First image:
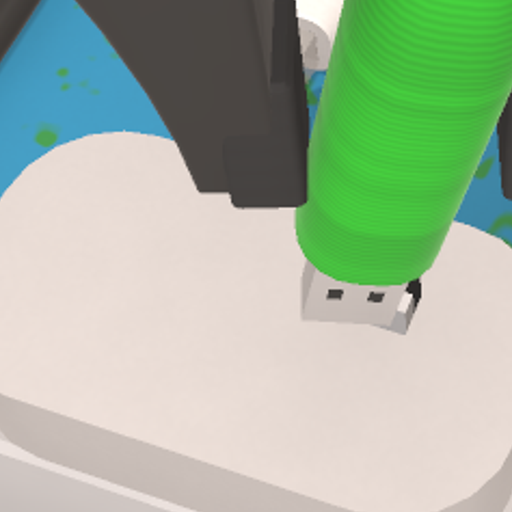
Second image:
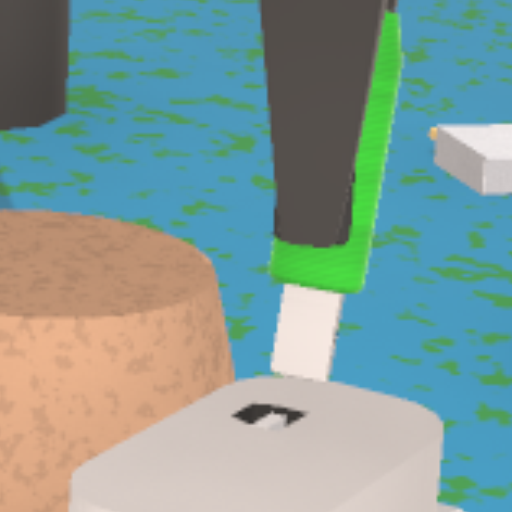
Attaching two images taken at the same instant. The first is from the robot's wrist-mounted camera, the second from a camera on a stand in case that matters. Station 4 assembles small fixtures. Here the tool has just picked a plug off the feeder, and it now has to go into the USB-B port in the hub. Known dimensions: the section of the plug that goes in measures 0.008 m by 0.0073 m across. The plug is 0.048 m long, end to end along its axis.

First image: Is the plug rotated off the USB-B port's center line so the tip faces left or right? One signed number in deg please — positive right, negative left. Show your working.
Tip at (345, 287)
30 mm back along its center line: (409, 100)
If it were straight, that would be at (323, 71)
The difference has a component of 82.6 px right
At about 13.87 px/mm, that's 82.6 / 13.87 = 6.0 mm
Its rear end leans asin(6.0 / 30) = 12° that way, so its tip points left
Final answer: -12
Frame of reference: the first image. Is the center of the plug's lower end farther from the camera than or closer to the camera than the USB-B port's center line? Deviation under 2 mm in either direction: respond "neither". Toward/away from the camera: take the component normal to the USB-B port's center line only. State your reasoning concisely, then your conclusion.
The first image: tip at (345, 287), USB-B port at (377, 290)
The second image: tip at (300, 374), USB-B port at (267, 415)
Let g be the gap along the axis, d the offset away from the first image's camera, and s the offset to the right in the first image
s ≈ -3.0 mm
In the first image it looks 0.4 mm out along the axis: 0.52 g + 0.85 d + 0.02 s = 0.4
In the second image it looks 5.7 mm out along the axis: 0.93 g + 0.01 d + 0.36 s = 5.7
Solving: g = 7.3 mm, d = -3.9 mm
Final answer: Closer
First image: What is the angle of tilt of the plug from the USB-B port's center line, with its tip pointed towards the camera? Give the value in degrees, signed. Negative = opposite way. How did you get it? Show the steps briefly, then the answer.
Tip at (345, 287)
30 mm back along its center line: (409, 100)
If it were straight, that would be at (323, 71)
The difference has a component of 29.1 px closer to the camera
At about 10.66 px/mm, that's 29.1 / 10.66 = 2.7 mm
Its rear end leans asin(2.7 / 30) = 5° that way, so its tip points farther from the camera
Final answer: -5
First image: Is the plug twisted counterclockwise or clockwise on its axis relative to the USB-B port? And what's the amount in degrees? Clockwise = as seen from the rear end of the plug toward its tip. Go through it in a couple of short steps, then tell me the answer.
Across its tip, its midline runs from (301, 284) to (389, 290)
Matched to the USB-B port, that would run from (304, 270) to (386, 304)
So it's rolled about 21° counterclockwise
Final answer: Counterclockwise, 21°
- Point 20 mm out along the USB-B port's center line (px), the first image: (369, 166)
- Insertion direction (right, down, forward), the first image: [-0.01, 0.58, 0.81]
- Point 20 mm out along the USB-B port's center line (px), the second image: (277, 271)
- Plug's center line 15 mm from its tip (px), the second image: (319, 260)
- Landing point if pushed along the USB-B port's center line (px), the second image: (296, 426)
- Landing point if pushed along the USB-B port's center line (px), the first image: (349, 328)
